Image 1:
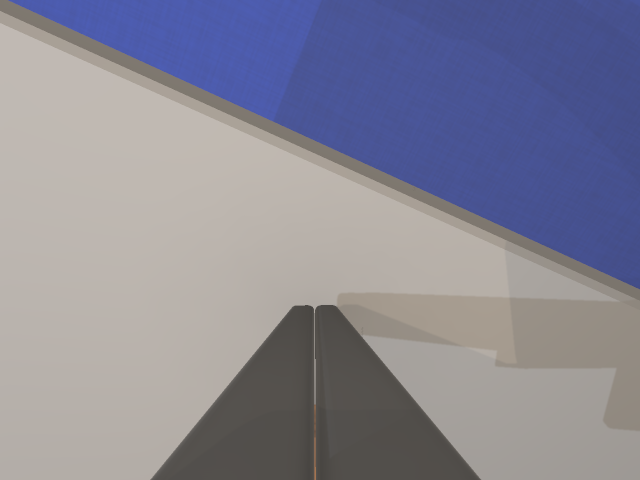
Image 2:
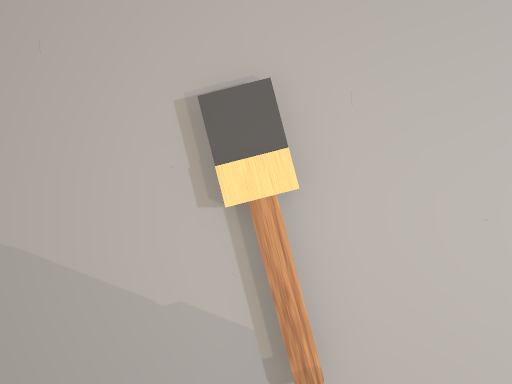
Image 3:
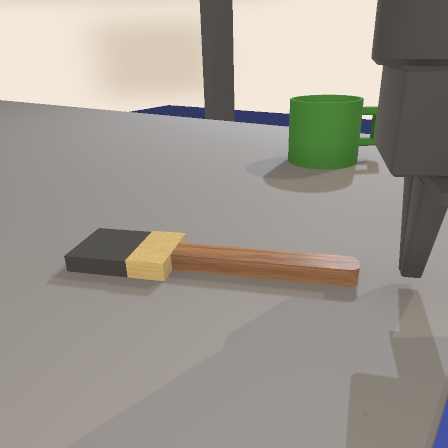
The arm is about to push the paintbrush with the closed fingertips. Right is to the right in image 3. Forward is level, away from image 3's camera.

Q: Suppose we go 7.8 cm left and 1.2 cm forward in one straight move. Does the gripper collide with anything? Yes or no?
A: Yes
